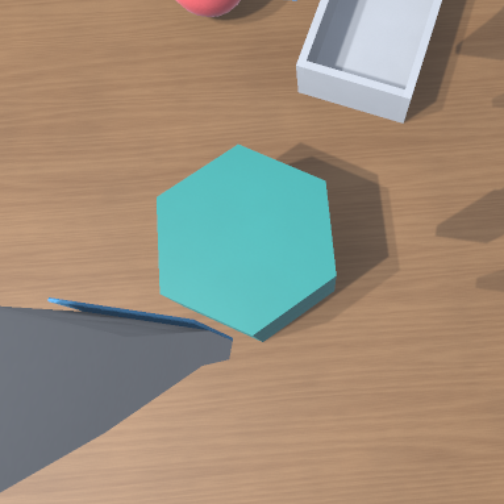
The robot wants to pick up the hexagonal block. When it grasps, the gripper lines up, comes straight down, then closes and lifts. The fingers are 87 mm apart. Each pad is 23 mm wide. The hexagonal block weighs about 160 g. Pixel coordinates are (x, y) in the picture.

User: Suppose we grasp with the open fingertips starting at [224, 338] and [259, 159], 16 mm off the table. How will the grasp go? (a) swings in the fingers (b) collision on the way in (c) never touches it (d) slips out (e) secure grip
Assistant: e
